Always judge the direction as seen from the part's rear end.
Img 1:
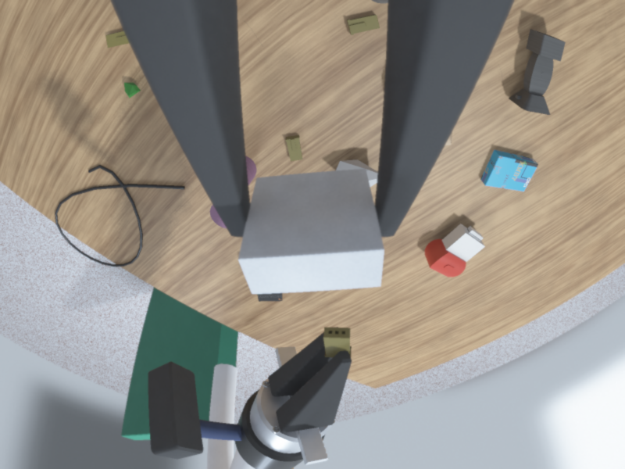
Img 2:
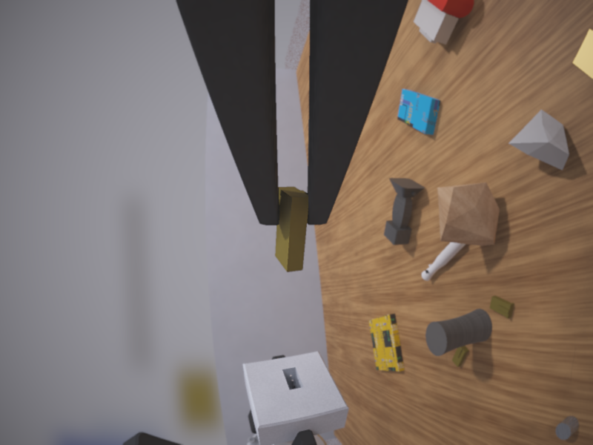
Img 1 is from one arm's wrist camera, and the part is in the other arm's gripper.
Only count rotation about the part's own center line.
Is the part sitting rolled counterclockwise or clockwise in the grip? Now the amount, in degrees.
21.2° counterclockwise
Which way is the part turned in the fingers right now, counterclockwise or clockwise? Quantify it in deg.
21.2° counterclockwise
